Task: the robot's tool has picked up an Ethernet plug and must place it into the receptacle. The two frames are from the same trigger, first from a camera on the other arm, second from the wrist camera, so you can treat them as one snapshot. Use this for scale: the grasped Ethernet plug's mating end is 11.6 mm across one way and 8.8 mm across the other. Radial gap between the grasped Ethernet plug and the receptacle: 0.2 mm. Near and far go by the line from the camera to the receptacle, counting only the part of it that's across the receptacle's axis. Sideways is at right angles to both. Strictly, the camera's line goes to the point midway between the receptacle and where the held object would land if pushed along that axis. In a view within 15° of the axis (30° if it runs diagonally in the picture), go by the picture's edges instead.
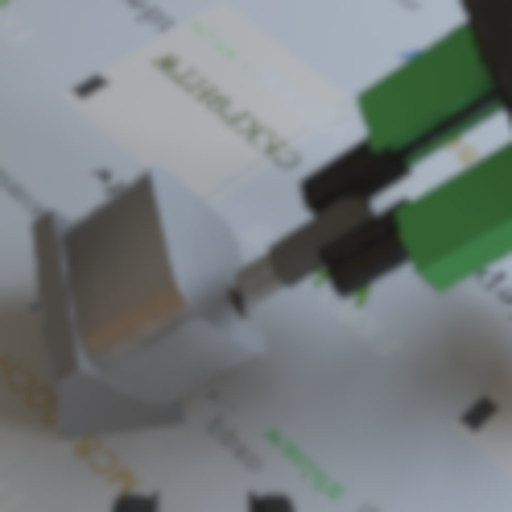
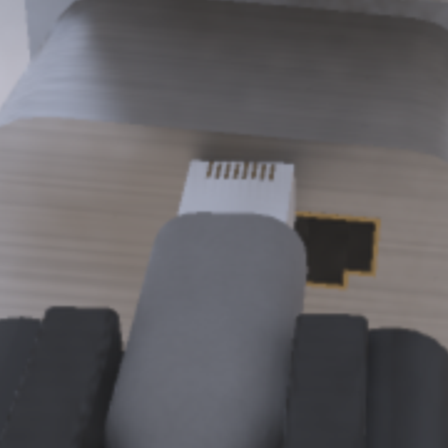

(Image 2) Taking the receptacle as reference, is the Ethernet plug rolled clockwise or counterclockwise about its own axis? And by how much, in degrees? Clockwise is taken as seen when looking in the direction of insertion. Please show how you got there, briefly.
Across its tip, its midline runs from (193, 185) to (294, 188)
Matched to the receptacle, that would run from (193, 182) to (294, 190)
So it's rolled about 3° counterclockwise
So: counterclockwise, 3 degrees

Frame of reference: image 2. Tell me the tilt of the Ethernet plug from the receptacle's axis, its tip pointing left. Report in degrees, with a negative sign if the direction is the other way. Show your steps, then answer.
Tip at (244, 186)
30 mm back along its center line: (215, 346)
If it were straight, that would be at (205, 335)
The difference has a component of 11.7 px right
At about 10.44 px/mm, that's 11.7 / 10.44 = 1.1 mm
Its rear end leans asin(1.1 / 30) = 2° that way, so its tip points left
So: +2

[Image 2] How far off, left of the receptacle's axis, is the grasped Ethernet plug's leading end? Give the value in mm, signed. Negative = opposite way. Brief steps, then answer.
Tip at (244, 186), receptacle at (323, 243)
Gap along the axis ≈ 0.4 mm
Pushed straight in, it lands at (244, 184)
Its miss has a component of 88.9 px left
Scale that way ≈ 8.61 px/mm
Offset = 88.9 / 8.61 = 10.3 mm
So: +10.3

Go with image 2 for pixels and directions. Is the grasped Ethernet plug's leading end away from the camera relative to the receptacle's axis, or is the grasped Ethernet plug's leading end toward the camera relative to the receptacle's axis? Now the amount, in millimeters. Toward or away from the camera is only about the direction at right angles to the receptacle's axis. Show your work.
Image 2: tip at (244, 186), receptacle at (323, 243)
Image 1: tip at (244, 288), receptacle at (238, 303)
Let g be the gap along the axis, d the offset away from image 2's camera, and s the offset to the right in image 2
s ≈ -10.3 mm
In image 2 it looks -5.0 mm out along the axis: 0.51 g + 0.86 d + 0.06 s = -5.0
In image 1 it looks 4.3 mm out along the axis: 0.94 g - 0.24 d - 0.25 s = 4.3
Solving: g = 0.5 mm, d = -5.4 mm
So: toward, 5.4 mm

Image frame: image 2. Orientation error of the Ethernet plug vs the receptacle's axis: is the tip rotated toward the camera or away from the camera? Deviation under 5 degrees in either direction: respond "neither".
neither

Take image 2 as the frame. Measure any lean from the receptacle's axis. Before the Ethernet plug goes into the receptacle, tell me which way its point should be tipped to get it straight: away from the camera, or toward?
Away

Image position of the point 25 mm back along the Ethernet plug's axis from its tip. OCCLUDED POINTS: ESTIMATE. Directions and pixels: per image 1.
(303, 252)

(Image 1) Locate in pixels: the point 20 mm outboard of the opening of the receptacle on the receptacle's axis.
(287, 273)

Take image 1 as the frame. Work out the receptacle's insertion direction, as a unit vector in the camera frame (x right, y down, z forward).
[-0.79, 0.40, 0.46]

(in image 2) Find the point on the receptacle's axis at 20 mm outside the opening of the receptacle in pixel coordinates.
(309, 339)

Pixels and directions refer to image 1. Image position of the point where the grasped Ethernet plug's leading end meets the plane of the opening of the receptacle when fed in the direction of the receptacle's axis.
(243, 289)
